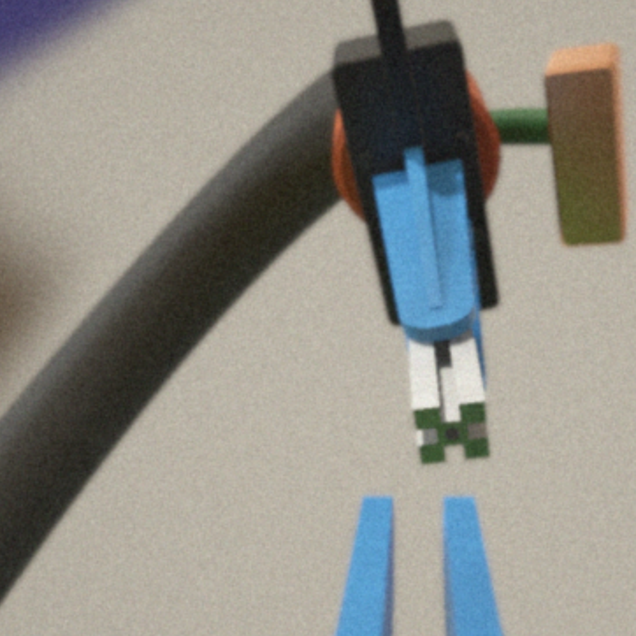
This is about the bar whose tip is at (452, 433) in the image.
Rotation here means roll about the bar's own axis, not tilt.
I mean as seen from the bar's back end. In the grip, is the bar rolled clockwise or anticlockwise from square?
anticlockwise
